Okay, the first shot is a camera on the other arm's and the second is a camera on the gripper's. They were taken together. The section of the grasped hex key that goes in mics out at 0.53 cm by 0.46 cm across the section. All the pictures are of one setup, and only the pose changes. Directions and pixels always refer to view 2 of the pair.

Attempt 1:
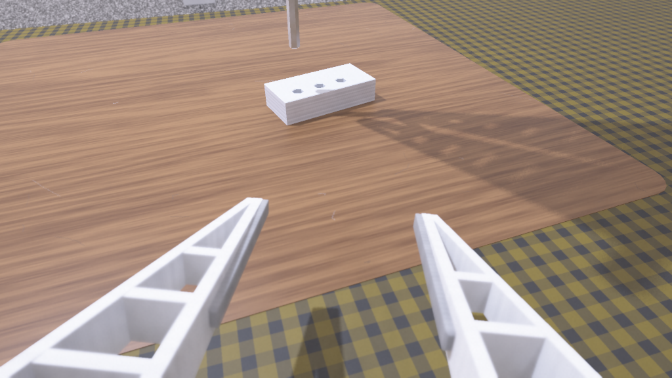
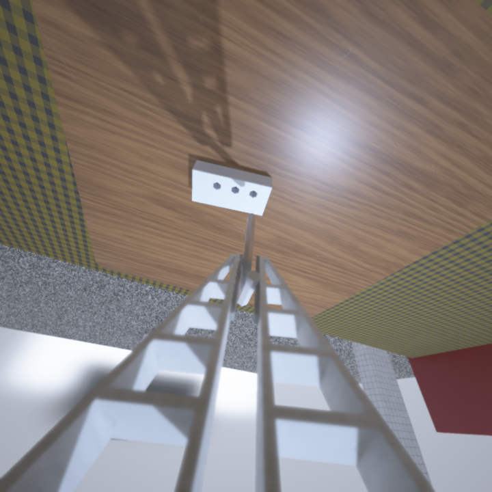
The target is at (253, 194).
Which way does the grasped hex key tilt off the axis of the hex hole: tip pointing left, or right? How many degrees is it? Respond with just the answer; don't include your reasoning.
1° right
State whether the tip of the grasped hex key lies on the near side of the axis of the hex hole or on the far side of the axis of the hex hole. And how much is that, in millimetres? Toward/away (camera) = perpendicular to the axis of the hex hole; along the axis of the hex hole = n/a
0.1 mm to the far side
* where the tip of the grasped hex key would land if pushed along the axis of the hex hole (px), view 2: (253, 194)
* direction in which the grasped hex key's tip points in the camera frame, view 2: [0.08, -0.75, 0.65]
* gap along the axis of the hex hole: 22.9 mm

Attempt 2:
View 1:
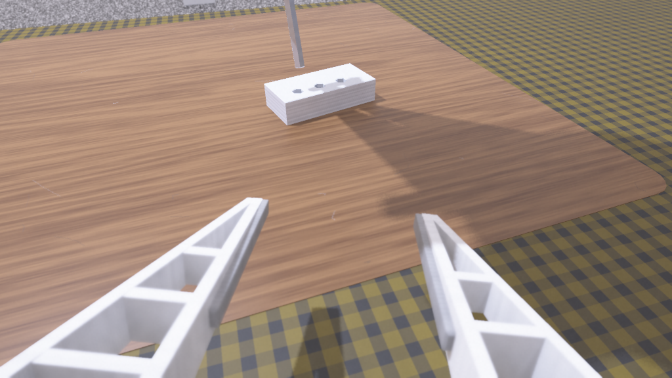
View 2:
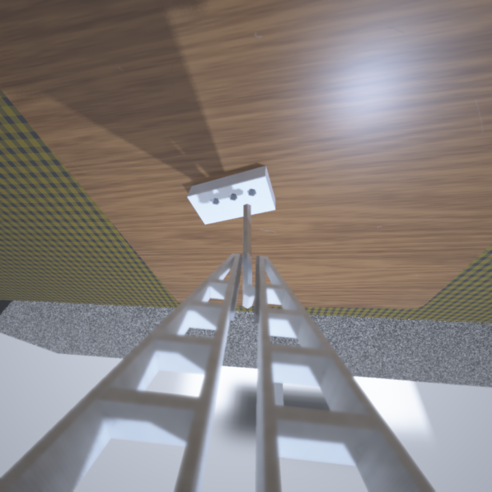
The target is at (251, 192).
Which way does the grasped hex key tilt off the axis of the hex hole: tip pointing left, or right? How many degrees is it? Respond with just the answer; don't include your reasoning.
6° left
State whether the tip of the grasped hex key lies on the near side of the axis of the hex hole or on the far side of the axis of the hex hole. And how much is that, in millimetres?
1.6 mm to the far side
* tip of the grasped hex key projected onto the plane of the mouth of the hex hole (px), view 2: (248, 194)
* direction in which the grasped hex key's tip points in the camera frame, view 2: [0.00, -0.89, 0.46]
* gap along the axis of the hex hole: 12.0 mm

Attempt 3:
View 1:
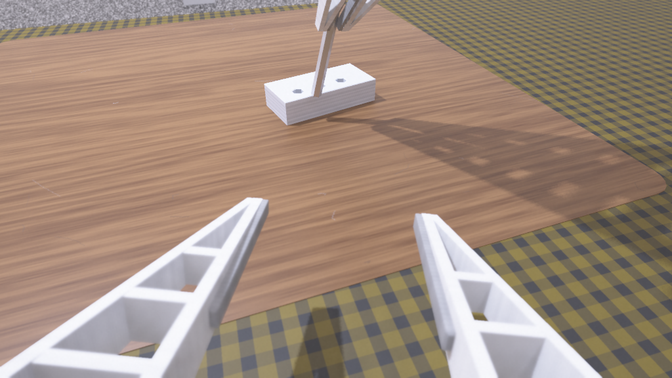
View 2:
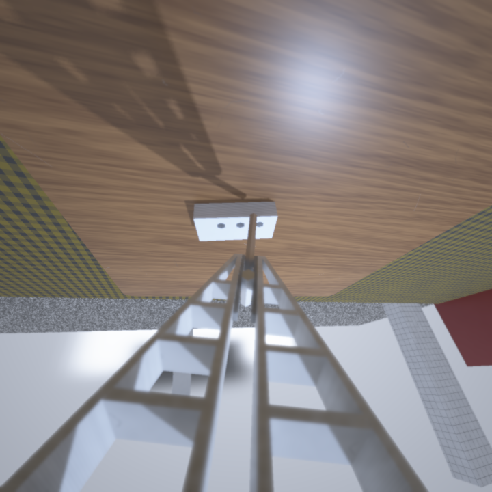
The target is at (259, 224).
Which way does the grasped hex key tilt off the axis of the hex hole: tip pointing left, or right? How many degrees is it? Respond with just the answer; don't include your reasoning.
8° right
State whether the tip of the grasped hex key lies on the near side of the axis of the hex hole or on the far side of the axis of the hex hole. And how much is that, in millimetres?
11.1 mm to the near side
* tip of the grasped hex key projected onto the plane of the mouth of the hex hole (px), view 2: (253, 215)
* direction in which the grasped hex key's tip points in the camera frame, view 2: [0.08, -0.75, 0.65]
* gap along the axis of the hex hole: 0.7 mm

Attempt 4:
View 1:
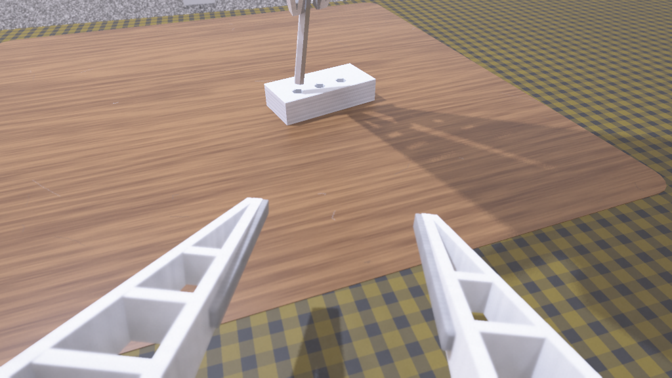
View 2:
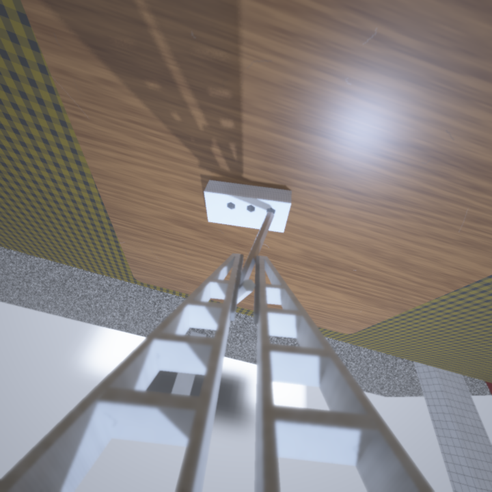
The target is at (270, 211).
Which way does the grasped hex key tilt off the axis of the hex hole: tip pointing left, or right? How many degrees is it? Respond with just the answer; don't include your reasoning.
11° right
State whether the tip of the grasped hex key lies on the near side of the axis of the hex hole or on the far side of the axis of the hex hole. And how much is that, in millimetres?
1.7 mm to the near side
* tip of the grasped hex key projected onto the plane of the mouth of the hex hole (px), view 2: (271, 209)
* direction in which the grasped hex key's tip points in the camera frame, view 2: [0.35, -0.76, 0.54]
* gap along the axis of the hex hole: 4.6 mm

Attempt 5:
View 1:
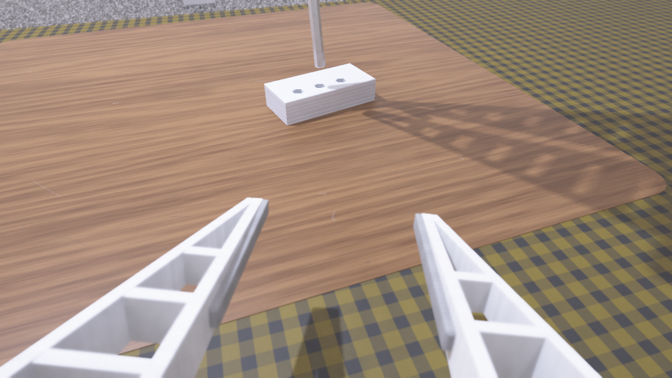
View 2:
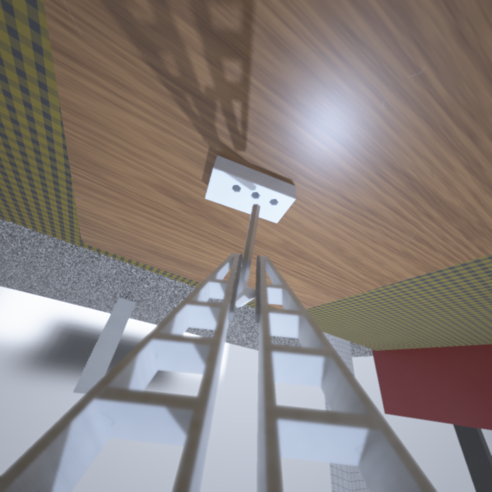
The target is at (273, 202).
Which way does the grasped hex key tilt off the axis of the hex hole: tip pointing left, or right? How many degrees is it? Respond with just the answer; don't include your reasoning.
3° right
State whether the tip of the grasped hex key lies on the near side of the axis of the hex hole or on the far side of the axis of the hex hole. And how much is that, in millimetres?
6.5 mm to the near side
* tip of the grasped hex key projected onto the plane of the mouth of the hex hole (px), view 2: (257, 193)
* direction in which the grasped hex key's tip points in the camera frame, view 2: [0.16, -0.88, 0.44]
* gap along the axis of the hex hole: 11.2 mm
